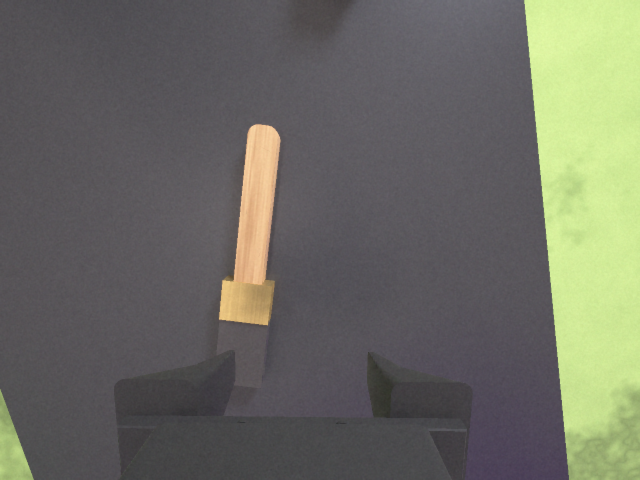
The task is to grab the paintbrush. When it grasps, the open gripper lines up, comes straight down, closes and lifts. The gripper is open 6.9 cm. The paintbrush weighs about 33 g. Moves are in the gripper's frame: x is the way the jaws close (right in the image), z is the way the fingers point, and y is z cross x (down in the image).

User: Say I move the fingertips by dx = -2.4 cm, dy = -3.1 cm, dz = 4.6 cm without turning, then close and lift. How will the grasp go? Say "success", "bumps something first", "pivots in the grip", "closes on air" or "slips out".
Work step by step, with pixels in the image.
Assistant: Open fingertips: (215, 281) and (320, 283)
Their height above the table: 0.5 cm
Way in: clear.
The fingers overlap it by 0.8 cm from their tips.
Width at the pads: 3.1 cm
Once gripped, the pads press on it head-on.
Weight: about 33 g
Center of mass: (250, 275), 0.5 cm horizontally from the middle of where it's gripped
The pads can hold that.
Answer: success

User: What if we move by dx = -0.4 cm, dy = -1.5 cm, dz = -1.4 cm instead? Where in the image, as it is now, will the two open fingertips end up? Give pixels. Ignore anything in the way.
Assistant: (218, 351) and (365, 353)

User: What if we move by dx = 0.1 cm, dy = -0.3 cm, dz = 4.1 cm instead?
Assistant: (253, 326) and (358, 328)

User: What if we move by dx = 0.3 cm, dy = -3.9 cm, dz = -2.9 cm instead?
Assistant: (222, 313) and (389, 315)
